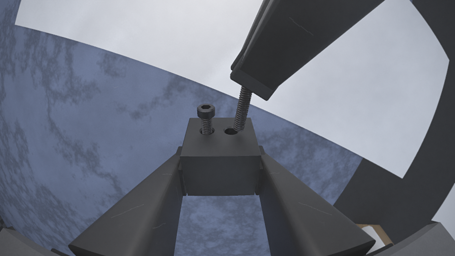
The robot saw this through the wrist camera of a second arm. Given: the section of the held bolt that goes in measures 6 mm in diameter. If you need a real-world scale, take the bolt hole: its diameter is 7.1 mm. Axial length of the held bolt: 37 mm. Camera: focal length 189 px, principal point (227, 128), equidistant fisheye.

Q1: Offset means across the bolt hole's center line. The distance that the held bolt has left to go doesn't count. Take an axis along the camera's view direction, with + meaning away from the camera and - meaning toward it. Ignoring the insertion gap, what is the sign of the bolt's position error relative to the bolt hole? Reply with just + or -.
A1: -

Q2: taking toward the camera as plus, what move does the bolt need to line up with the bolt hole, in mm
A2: -3 mm

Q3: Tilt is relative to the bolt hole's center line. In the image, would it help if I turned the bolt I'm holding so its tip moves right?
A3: Yes

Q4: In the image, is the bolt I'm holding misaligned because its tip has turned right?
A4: No

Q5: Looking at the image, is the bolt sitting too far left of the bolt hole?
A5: No
